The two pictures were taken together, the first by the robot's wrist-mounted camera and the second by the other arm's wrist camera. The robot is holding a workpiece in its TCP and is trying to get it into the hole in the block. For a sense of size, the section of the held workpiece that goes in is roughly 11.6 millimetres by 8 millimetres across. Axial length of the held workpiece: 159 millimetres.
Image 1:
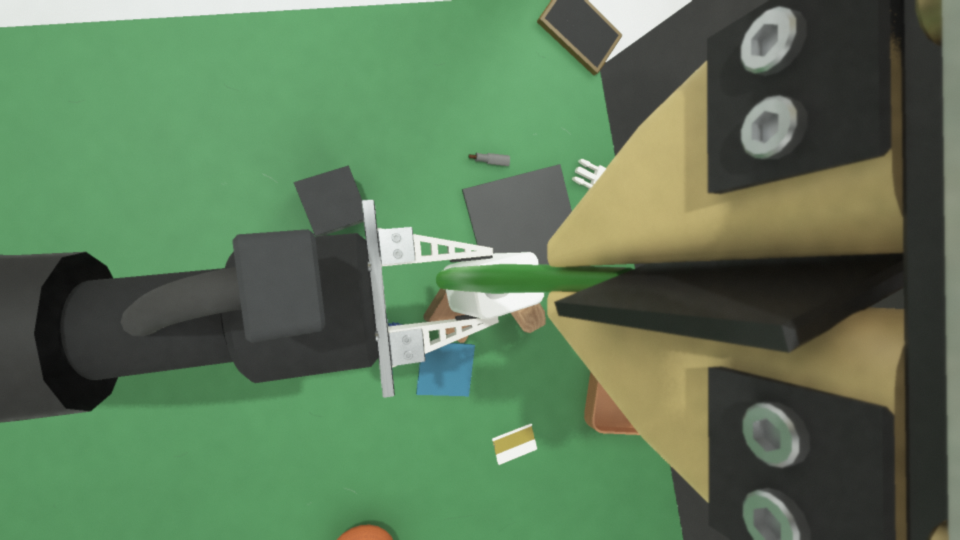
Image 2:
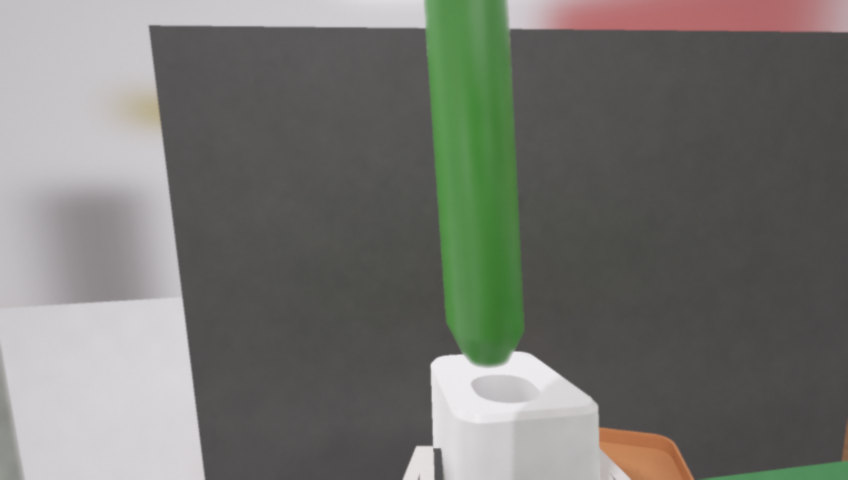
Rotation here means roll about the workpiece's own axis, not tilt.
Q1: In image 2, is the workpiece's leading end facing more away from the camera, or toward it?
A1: away
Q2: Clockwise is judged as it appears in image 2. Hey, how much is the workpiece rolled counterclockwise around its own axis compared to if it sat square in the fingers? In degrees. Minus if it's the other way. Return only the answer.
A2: 19
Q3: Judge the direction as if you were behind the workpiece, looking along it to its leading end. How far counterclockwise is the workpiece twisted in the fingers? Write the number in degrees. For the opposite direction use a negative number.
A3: 19
